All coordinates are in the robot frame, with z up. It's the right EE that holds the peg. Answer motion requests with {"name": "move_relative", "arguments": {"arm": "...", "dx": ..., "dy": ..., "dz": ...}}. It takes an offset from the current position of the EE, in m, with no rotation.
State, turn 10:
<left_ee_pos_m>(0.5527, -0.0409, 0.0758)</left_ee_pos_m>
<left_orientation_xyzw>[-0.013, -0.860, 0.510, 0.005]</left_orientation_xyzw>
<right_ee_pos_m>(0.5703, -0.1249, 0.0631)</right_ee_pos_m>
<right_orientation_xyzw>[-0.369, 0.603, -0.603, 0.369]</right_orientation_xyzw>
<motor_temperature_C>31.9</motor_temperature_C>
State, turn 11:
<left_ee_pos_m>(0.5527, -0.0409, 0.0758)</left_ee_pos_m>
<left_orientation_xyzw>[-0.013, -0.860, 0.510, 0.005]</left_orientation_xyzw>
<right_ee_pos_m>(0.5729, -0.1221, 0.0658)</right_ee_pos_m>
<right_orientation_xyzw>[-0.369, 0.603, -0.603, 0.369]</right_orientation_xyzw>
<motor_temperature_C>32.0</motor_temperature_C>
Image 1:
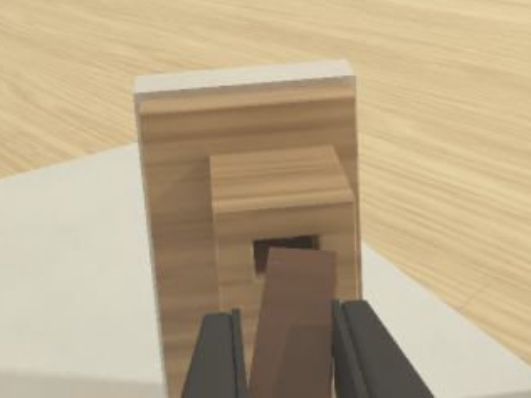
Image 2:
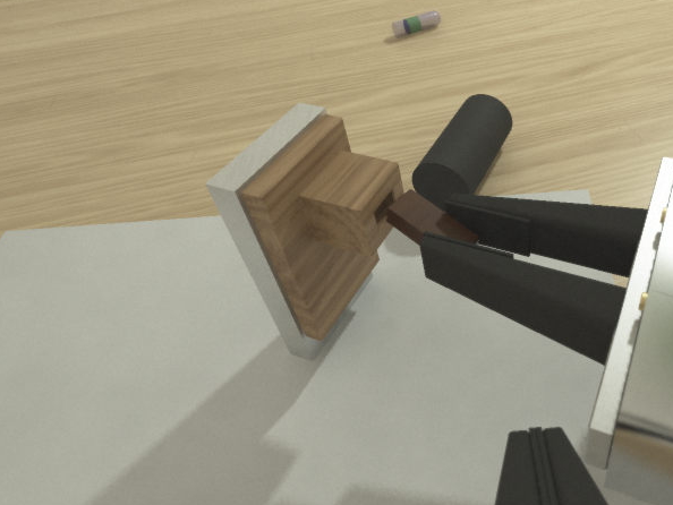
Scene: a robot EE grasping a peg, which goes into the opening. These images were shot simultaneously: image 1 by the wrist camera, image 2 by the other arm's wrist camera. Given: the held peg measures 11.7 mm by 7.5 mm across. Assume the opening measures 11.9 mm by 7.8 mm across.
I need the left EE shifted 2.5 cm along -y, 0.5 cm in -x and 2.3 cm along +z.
{"name": "move_relative", "arguments": {"arm": "left", "dx": -0.0050, "dy": -0.0250, "dz": 0.0230}}
